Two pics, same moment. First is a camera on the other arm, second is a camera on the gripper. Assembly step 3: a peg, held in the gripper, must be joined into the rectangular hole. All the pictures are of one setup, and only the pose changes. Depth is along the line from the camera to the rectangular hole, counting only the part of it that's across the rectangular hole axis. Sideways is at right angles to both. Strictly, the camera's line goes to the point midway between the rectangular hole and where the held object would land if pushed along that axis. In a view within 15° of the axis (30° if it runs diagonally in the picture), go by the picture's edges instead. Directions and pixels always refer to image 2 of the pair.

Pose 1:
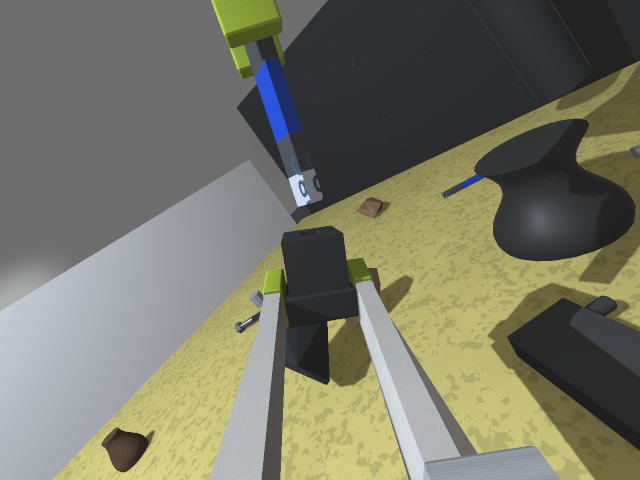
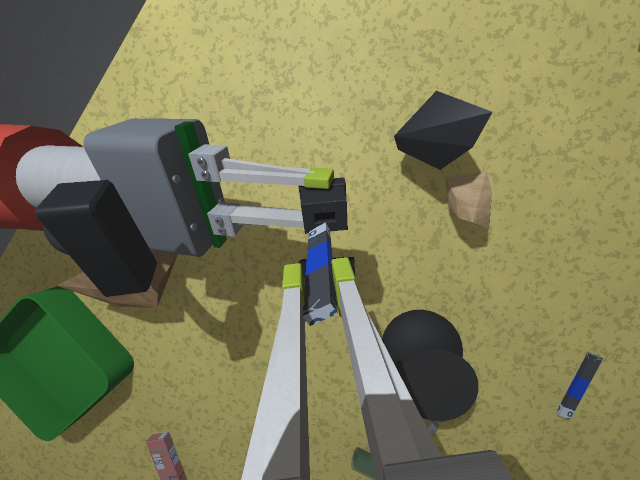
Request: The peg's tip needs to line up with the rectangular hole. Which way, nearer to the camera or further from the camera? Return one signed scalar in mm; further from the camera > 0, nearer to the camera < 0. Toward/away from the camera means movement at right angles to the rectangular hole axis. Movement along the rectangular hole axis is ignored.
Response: -1.6
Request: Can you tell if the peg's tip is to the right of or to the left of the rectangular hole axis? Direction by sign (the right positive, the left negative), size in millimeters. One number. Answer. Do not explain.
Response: -3.5
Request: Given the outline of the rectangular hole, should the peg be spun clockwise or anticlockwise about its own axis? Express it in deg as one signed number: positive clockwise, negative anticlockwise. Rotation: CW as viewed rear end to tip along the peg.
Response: 25
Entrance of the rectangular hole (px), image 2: [325, 217]

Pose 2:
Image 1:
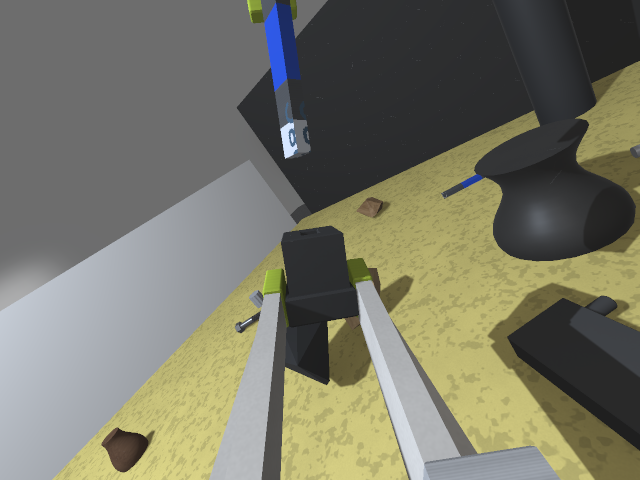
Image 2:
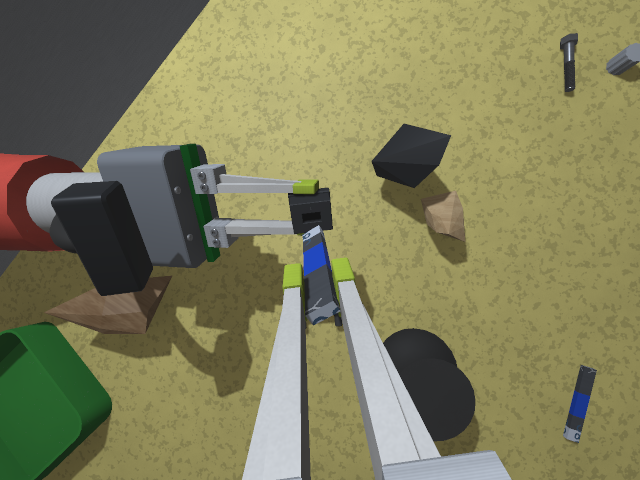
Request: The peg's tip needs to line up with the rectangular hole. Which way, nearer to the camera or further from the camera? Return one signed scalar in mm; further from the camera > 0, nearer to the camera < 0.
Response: 0.3
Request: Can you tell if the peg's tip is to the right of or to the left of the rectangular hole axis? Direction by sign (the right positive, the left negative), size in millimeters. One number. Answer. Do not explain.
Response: -0.4
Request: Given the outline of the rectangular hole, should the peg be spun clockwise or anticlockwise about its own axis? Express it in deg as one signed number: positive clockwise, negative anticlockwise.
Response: 25
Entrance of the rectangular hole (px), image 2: [311, 217]

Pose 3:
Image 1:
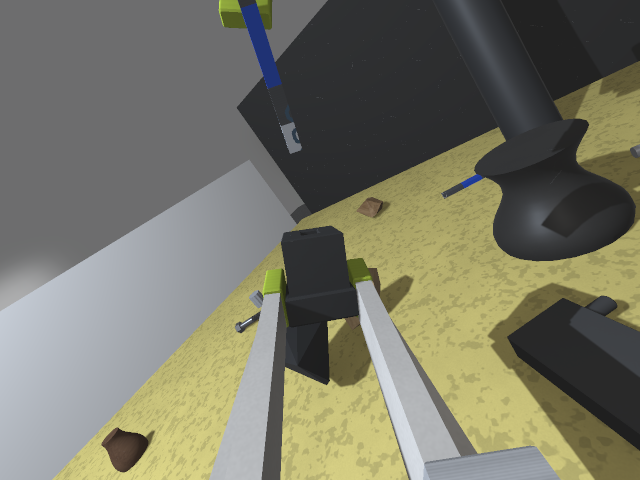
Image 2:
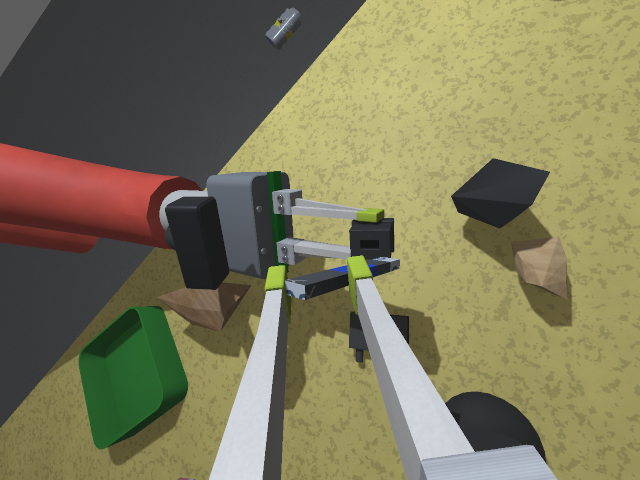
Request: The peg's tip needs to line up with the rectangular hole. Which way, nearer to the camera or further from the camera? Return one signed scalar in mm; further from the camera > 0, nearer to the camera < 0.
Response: 3.7
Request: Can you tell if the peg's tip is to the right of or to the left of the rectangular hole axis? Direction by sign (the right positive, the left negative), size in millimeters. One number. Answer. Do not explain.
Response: 13.1
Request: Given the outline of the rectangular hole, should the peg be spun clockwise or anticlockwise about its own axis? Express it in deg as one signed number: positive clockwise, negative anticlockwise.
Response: 0
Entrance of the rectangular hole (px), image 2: [369, 245]

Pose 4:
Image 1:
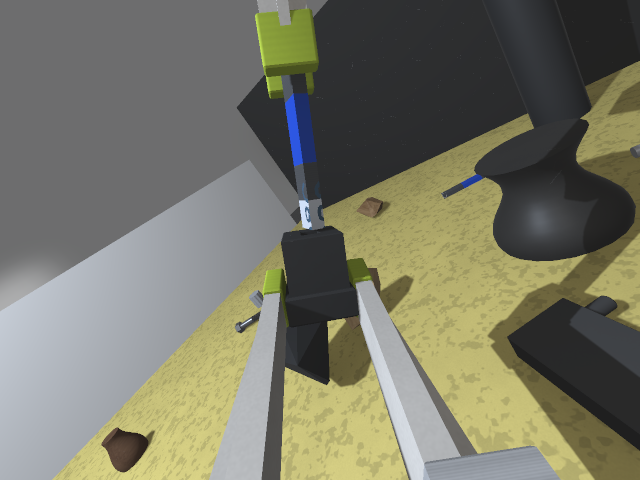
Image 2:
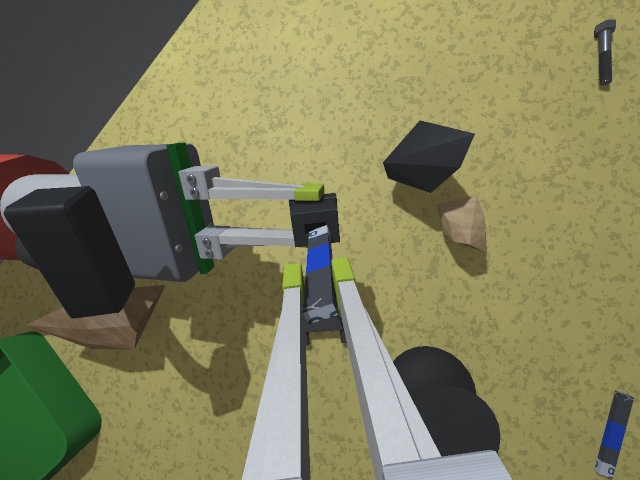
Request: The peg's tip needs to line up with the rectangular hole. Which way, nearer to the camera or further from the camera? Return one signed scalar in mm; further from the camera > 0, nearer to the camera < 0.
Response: -1.7
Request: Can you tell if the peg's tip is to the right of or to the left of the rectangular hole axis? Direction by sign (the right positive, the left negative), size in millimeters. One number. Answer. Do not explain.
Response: 1.8
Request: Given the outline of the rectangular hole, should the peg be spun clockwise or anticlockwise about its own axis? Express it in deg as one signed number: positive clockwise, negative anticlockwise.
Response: 16
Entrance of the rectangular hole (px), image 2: [315, 228]

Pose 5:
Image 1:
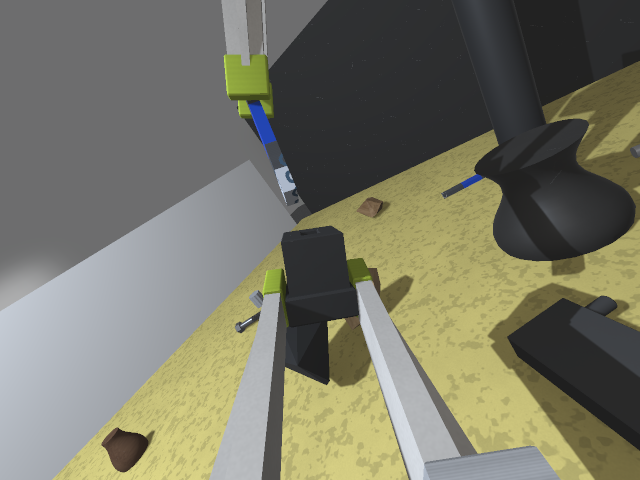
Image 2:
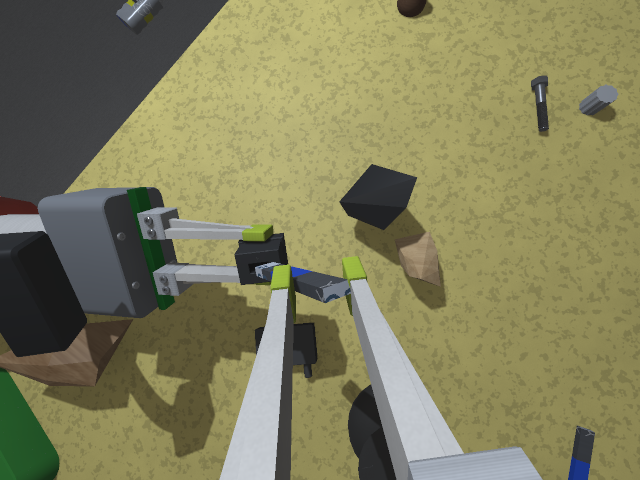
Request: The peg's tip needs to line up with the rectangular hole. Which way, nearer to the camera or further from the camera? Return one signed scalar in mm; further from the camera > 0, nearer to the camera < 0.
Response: 6.3
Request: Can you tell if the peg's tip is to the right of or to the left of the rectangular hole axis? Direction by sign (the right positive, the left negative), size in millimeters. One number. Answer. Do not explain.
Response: 3.1
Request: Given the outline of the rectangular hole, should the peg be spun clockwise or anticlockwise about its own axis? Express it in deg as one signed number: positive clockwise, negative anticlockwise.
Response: 0
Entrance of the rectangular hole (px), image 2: [259, 267]

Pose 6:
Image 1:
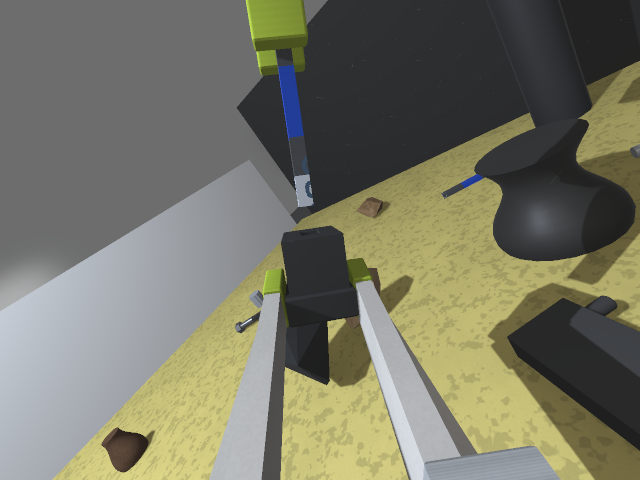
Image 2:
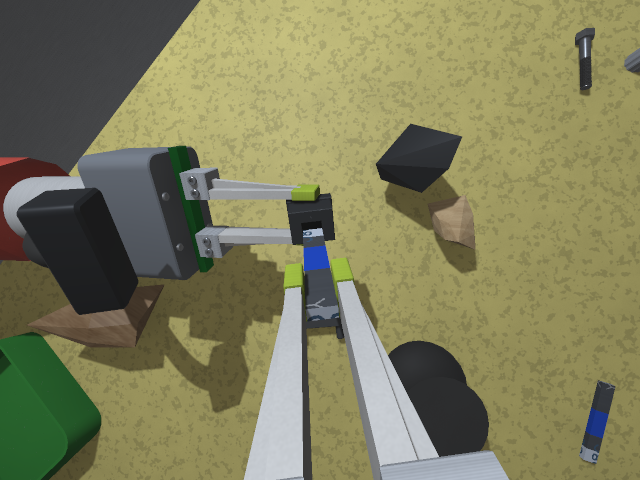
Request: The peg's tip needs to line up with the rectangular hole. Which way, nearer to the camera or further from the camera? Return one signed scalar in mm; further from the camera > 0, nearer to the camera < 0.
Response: 0.0
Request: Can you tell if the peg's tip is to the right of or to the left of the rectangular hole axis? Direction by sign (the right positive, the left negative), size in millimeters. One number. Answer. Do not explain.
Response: 0.0
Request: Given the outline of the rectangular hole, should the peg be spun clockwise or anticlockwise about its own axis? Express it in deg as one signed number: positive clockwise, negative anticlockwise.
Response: 0
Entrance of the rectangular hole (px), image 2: [312, 227]
